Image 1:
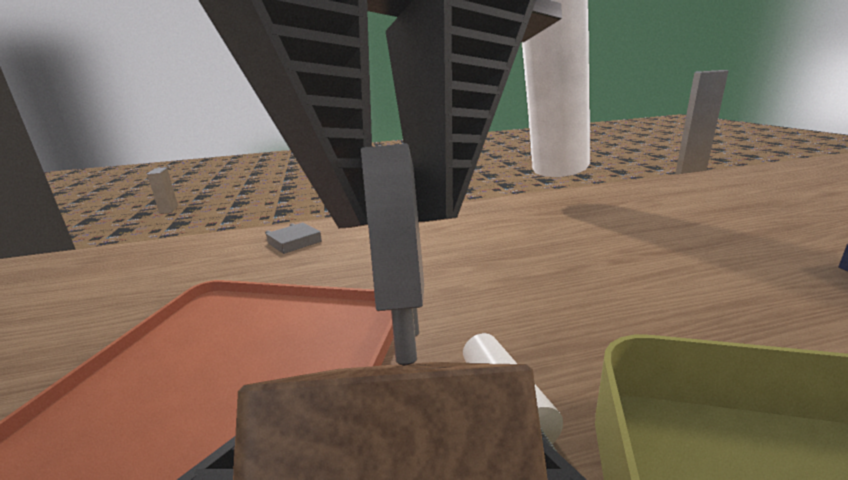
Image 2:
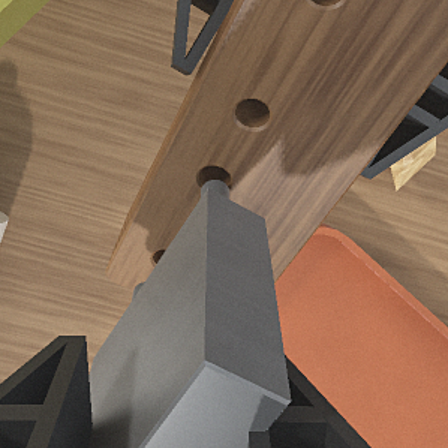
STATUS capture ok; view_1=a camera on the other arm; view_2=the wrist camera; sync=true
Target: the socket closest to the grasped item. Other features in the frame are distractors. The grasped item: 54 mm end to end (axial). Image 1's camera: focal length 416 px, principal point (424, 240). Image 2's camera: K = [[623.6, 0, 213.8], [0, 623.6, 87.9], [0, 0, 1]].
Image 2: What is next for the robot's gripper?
Tilt the grasped item's tail end 5.9 degrees left and 15.8 degrees away from the camera, pivoting on its tip. Roll it 7.0 degrees counterclockwise, as seen from its tail end. Shift the grasped item 0.7 mm right and 1.1 mm toward the camera. Then push it straight in.
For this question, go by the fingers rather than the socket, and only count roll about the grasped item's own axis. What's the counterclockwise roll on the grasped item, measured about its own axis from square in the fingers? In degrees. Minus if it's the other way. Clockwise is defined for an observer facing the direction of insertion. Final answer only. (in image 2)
-30.6
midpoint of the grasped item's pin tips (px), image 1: (409, 347)
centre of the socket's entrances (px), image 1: (408, 364)
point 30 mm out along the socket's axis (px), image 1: (403, 261)
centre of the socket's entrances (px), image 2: (188, 223)
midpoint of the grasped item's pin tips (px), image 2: (180, 242)
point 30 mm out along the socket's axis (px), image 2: (153, 352)
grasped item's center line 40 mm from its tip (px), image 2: (165, 403)
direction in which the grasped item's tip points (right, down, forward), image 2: [0.00, -0.33, 0.94]
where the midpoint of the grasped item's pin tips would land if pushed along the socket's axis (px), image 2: (184, 225)
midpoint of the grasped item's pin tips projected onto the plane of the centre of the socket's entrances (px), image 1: (410, 364)
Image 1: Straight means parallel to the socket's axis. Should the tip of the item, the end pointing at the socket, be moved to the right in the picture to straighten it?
No
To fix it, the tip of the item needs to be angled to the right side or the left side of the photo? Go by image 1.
It needs to be angled to the left side.
